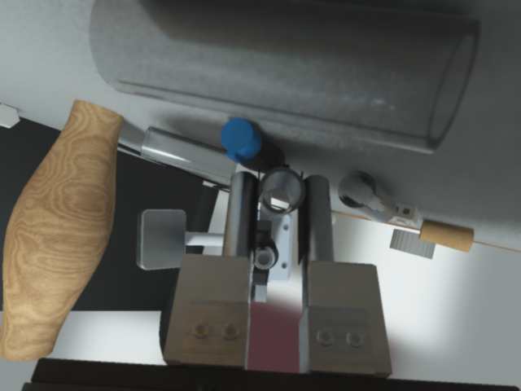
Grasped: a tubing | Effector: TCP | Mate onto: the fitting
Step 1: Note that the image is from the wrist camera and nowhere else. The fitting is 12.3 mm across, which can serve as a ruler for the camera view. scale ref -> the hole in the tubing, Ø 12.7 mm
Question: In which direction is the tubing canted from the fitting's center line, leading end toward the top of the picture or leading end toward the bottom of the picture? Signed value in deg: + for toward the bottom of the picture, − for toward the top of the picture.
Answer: 0

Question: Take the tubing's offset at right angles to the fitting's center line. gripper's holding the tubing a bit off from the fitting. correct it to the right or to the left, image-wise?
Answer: to the left

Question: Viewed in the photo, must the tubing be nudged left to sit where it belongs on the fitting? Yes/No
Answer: Yes

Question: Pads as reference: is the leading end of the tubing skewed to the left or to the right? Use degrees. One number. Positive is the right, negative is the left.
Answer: 0

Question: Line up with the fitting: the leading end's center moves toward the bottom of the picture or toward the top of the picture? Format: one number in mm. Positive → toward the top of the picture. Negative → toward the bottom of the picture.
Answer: -29.7

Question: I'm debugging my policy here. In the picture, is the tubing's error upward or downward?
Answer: Upward
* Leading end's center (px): (276, 201)
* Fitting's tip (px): (263, 259)
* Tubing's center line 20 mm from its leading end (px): (278, 197)
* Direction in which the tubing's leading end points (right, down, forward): [0.01, 0.09, 1.00]
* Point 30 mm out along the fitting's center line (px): (262, 266)
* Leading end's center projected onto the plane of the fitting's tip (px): (275, 204)
